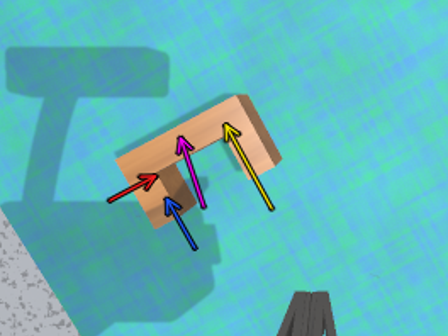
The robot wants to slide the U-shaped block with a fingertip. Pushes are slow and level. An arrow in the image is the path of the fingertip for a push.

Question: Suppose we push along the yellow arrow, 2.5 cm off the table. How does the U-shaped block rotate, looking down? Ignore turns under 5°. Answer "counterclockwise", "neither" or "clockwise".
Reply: counterclockwise
